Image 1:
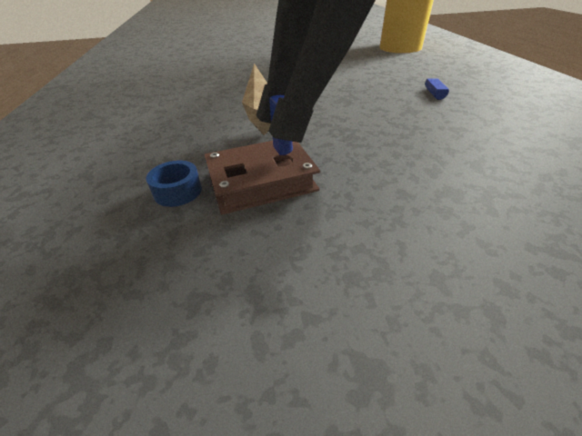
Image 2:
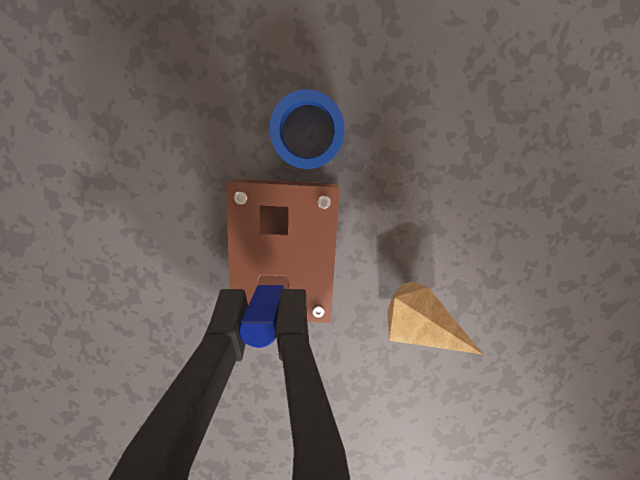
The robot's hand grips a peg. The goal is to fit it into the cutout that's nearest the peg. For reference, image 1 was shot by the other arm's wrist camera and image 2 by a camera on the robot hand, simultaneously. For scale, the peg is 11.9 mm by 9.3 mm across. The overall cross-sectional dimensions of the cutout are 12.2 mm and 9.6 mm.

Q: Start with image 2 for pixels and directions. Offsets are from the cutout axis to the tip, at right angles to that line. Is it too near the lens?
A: No
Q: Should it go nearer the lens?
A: Yes
